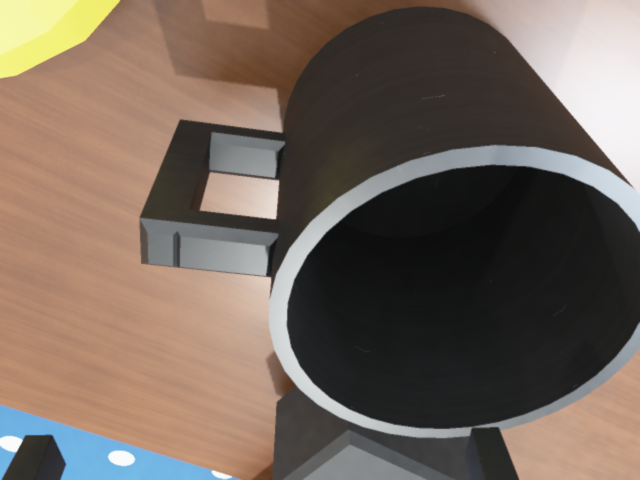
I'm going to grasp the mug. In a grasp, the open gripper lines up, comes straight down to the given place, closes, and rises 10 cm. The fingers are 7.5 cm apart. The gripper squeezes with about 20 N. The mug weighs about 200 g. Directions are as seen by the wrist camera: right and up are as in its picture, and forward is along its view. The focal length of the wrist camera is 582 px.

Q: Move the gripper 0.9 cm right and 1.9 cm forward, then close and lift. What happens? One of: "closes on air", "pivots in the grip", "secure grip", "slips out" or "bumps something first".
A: closes on air
